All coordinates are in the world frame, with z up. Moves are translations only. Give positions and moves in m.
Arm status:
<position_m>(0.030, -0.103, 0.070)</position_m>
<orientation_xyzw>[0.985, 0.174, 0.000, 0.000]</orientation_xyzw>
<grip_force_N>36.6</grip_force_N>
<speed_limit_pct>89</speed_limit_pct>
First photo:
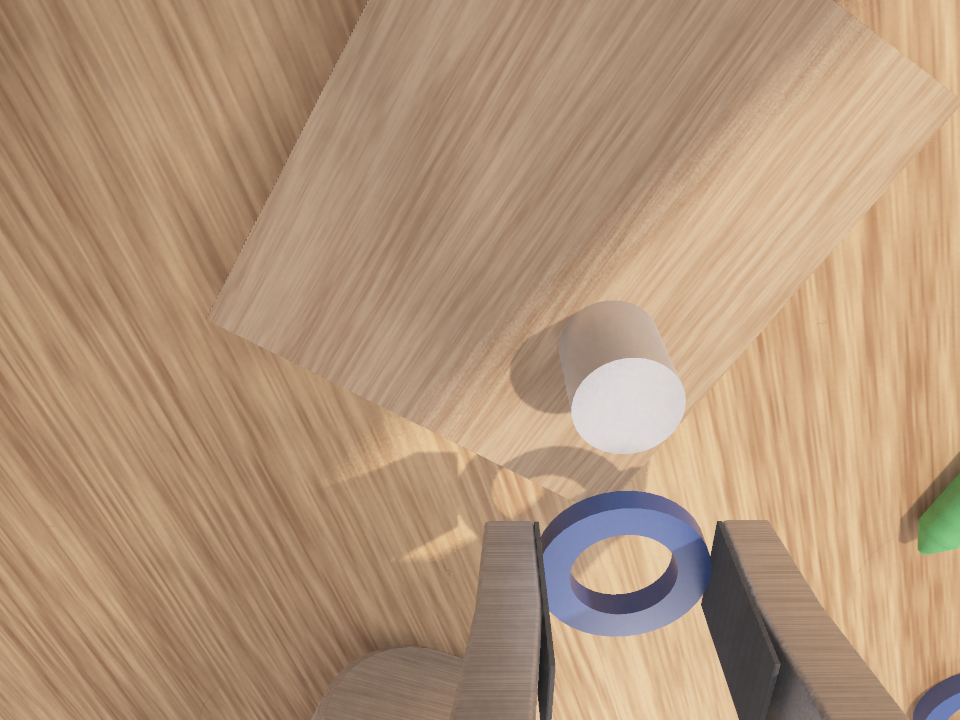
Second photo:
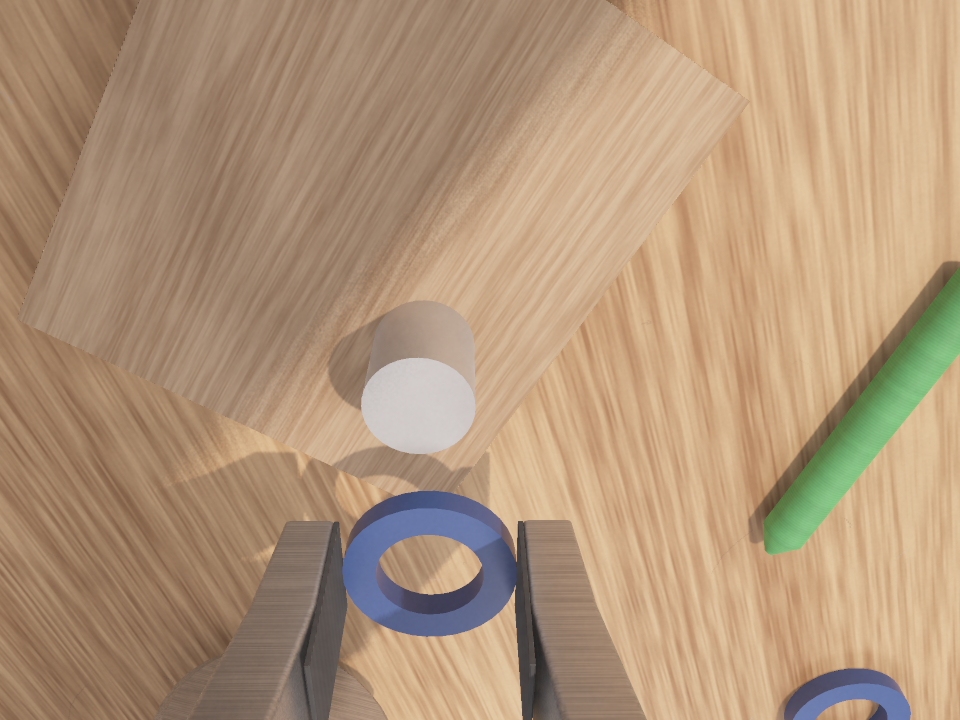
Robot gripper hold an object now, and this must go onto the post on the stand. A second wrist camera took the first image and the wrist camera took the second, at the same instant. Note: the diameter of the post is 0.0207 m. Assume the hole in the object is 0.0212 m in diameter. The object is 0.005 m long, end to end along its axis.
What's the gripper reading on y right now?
-0.103
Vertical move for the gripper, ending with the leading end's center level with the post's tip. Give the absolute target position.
(0.030, -0.103, 0.070)
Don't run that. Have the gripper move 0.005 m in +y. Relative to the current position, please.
(0.000, 0.005, 0.000)
